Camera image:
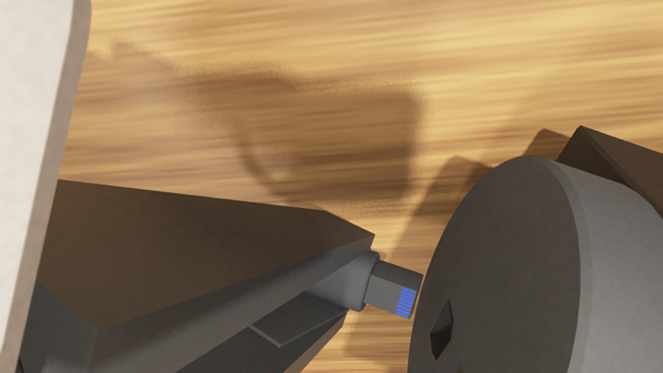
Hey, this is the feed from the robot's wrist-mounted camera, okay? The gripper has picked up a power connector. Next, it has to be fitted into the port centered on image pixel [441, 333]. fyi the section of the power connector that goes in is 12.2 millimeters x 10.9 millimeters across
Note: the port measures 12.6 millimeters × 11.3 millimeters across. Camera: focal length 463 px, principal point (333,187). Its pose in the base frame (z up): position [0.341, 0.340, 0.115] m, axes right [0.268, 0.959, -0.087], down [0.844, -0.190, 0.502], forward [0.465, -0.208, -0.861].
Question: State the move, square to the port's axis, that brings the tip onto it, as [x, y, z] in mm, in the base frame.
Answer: [-0.1, 0.1, 10.7]

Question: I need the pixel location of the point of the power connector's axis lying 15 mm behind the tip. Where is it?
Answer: (367,281)

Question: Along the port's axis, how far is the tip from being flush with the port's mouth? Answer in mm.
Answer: 6 mm

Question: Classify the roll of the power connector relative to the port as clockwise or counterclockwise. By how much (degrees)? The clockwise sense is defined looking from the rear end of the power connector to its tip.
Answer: 20 degrees counterclockwise

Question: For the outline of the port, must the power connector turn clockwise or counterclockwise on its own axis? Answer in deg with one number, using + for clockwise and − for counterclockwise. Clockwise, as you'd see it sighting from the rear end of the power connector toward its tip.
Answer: 20

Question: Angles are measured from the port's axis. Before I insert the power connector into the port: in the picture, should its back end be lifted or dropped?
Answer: Dropped

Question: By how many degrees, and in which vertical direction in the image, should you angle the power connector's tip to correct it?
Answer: 3° up

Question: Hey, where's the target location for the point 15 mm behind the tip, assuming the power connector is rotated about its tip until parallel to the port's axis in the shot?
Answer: (366,284)

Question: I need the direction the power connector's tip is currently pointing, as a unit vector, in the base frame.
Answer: [0.36, 0.89, 0.29]

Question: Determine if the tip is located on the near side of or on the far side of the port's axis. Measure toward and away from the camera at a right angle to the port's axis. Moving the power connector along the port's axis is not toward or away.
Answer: Far side

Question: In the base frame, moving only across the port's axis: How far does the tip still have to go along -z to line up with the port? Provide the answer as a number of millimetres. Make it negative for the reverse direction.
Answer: -11

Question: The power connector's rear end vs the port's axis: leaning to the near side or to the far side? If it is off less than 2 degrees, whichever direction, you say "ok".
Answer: Far side

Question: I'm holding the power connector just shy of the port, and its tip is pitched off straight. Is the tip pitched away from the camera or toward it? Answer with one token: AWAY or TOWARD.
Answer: TOWARD

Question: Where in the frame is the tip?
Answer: (415,299)

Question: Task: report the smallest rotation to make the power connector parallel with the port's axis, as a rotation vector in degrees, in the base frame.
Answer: [-14, 9, -11]

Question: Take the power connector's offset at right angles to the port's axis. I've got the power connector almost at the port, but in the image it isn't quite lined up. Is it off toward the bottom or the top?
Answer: top

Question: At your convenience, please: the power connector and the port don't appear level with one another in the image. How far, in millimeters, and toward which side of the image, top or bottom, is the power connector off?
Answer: Toward the top, 7 mm

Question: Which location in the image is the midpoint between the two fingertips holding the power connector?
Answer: (336,267)

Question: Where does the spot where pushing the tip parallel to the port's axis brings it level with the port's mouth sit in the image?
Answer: (436,305)
